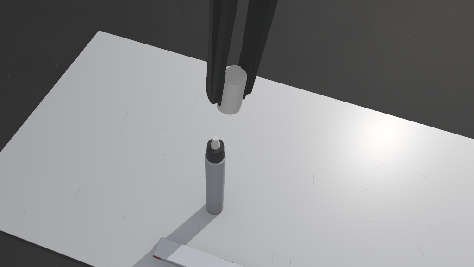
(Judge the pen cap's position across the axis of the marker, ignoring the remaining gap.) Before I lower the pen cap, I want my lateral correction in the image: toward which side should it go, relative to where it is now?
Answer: The left.
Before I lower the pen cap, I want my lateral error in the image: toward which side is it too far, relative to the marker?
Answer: The right.
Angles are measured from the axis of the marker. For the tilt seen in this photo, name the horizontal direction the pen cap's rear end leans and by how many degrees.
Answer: Right, 4°
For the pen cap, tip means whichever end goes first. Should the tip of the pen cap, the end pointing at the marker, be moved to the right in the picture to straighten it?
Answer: Yes
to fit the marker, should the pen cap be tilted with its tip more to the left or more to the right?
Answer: right
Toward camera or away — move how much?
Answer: 10.2 mm toward the camera.
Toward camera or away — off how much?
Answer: 10.2 mm away from the camera.
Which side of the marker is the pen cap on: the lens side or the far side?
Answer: the far side
